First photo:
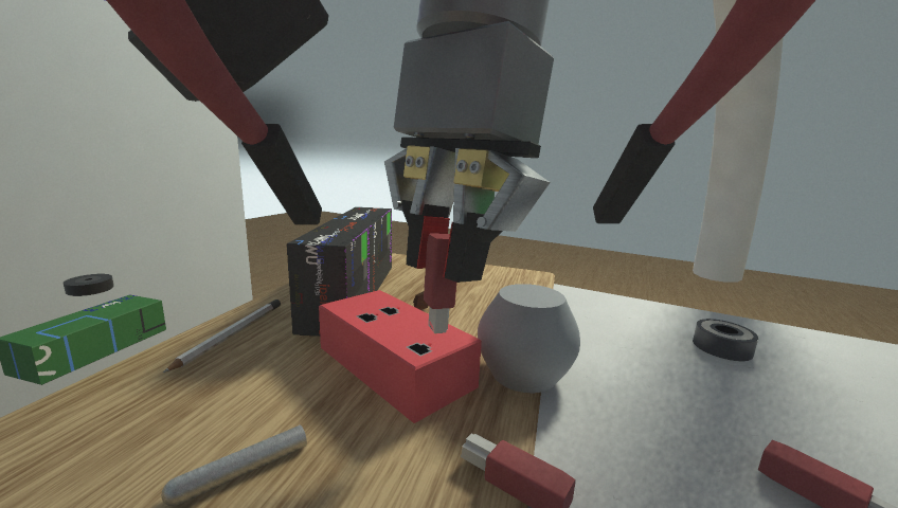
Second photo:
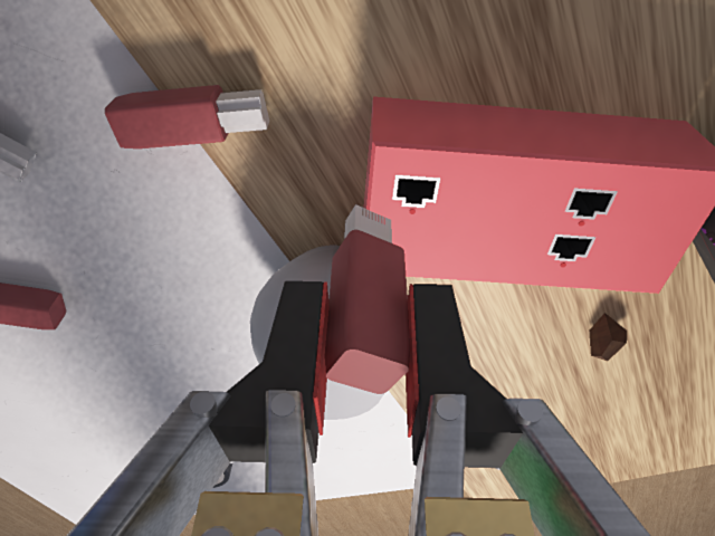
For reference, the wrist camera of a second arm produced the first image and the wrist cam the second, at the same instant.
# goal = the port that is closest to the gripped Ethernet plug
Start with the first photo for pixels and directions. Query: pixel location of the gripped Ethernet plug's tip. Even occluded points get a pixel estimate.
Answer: (436,329)

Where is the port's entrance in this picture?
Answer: (419,349)

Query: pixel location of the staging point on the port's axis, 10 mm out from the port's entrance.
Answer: (419,333)

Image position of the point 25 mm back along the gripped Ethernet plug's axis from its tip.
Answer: (440,286)

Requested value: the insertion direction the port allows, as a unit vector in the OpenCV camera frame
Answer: [-0.05, 0.96, 0.26]

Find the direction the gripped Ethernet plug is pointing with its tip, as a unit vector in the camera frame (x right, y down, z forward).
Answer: [-0.08, 0.97, 0.22]

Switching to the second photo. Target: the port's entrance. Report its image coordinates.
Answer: (416,188)

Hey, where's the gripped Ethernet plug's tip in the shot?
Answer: (368,219)

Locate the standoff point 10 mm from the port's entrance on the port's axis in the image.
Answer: (417,206)

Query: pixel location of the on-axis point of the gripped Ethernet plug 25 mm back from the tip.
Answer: (367,280)

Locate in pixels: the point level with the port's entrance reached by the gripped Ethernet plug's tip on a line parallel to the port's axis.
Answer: (369,185)

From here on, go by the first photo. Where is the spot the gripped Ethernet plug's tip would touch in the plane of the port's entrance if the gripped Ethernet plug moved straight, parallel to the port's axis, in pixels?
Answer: (435,359)

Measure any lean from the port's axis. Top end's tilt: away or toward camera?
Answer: away

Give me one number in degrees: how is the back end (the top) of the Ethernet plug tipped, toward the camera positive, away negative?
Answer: -3°

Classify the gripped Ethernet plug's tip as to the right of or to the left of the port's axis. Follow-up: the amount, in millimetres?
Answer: 10 mm right

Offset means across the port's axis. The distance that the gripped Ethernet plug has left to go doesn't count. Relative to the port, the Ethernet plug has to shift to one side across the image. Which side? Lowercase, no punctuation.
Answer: left

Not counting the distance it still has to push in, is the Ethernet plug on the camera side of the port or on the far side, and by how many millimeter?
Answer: On the camera side, 11 mm.

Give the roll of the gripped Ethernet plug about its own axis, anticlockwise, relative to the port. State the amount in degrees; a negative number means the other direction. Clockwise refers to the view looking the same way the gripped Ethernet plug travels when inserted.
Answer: -23

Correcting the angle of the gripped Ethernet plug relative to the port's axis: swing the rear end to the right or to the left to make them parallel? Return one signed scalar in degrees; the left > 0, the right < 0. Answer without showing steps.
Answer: 2

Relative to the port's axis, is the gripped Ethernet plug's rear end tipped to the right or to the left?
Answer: Right

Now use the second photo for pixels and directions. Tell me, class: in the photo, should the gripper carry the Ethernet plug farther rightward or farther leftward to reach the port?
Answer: It should carry it farther rightward.

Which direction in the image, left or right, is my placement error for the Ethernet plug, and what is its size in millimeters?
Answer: Left, 15 mm
